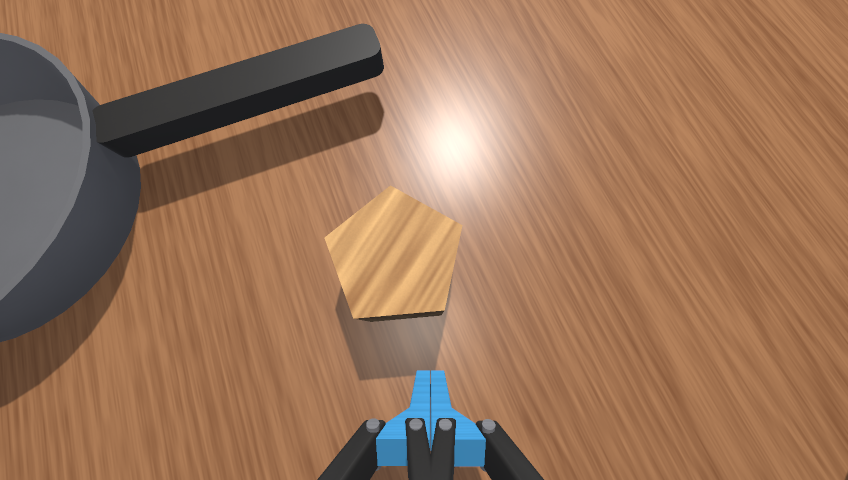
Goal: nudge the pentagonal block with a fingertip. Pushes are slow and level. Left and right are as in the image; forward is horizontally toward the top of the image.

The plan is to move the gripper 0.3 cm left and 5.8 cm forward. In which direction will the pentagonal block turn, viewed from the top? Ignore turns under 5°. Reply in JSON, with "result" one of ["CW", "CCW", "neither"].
{"result": "CCW"}

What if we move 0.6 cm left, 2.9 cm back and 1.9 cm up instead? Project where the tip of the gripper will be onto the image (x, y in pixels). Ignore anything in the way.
(414, 475)

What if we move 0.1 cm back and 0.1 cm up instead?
(429, 385)

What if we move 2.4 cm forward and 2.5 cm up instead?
(430, 325)

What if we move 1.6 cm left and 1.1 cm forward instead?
(396, 357)
